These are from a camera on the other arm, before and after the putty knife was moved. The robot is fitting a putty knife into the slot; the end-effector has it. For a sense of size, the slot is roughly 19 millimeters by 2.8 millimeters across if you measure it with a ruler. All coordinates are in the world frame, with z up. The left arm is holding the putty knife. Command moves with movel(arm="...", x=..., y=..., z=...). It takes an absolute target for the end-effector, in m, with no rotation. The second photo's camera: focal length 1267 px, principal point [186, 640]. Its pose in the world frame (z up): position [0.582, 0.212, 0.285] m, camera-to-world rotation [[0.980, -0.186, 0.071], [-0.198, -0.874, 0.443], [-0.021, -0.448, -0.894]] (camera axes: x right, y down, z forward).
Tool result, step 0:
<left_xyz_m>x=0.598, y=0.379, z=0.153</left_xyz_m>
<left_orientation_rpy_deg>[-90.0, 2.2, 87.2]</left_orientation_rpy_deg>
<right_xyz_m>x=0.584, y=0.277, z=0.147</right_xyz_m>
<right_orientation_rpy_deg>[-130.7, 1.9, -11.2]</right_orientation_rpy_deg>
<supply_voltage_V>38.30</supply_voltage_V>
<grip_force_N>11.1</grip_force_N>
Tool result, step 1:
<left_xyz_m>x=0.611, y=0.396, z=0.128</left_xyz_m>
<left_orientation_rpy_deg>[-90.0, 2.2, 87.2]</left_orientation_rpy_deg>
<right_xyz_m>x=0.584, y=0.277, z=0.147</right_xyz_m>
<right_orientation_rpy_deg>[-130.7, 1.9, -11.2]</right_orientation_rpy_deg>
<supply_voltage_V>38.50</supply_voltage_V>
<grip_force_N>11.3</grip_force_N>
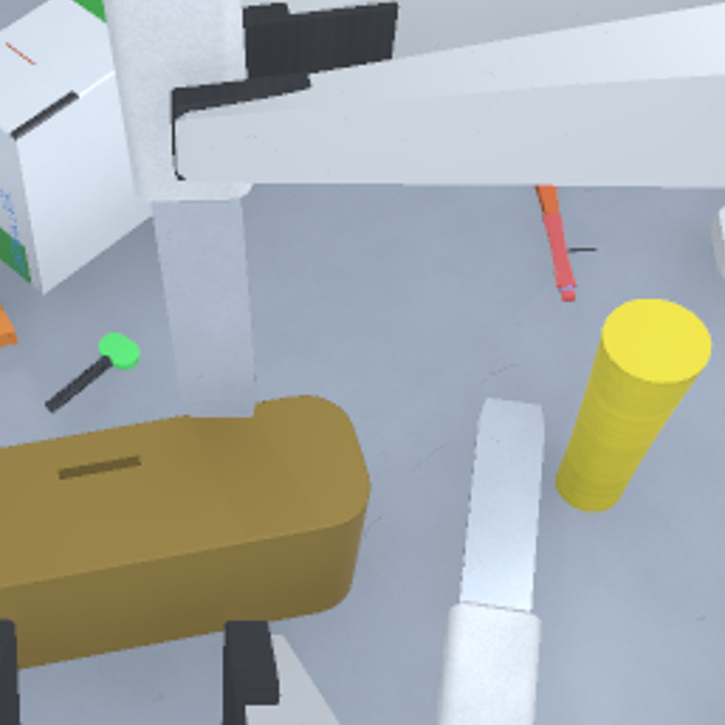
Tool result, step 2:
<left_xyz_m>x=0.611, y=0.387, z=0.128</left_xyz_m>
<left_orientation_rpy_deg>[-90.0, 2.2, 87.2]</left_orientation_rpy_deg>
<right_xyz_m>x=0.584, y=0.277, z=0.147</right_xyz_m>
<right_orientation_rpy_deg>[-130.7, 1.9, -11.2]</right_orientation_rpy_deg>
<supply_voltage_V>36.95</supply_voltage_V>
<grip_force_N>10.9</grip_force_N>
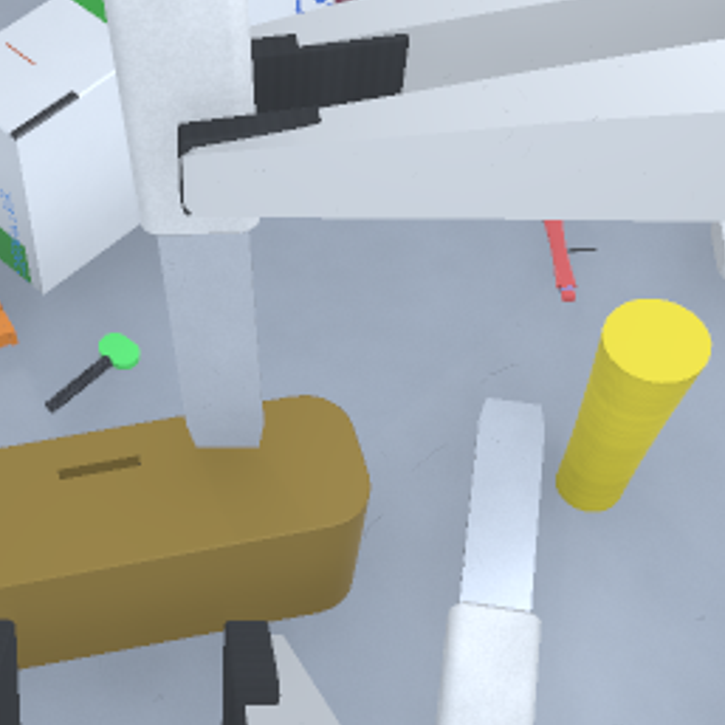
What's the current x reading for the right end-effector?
0.584 m
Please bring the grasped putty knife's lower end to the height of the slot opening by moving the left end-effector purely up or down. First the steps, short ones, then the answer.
Now at x=0.611, y=0.387, z=0.128
Move by x=0.000, y=0.000, z=-0.001
x: 0.611 + 0.000 = 0.611
y: 0.387 + 0.000 = 0.387
z: 0.128 - 0.001 = 0.127
=> movel(arm="left", x=0.611, y=0.387, z=0.127)
